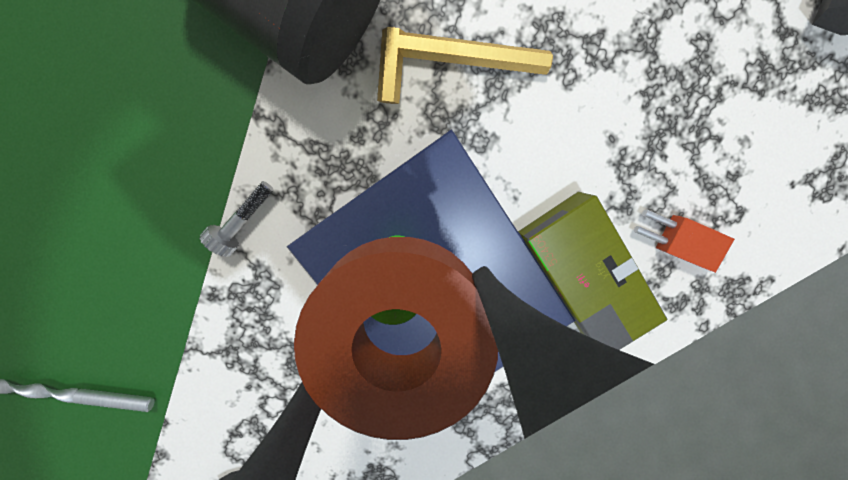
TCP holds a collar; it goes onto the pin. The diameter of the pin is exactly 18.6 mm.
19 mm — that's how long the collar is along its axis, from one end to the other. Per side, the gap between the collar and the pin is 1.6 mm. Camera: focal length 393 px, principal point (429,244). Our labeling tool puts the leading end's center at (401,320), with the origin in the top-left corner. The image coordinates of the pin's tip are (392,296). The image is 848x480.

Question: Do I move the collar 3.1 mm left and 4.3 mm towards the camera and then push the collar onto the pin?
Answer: No. Swing the collar's tail end 2.2 degrees right, pivoting on its leading end. Then make that move, and slide it straight on.
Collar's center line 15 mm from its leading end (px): (397,344)
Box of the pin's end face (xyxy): [362, 267, 423, 325]
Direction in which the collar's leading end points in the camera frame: [-0.01, -0.21, 0.98]
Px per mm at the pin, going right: 3.3
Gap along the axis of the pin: 7.5 mm
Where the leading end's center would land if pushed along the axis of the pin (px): (401,310)
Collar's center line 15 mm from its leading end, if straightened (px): (399,345)
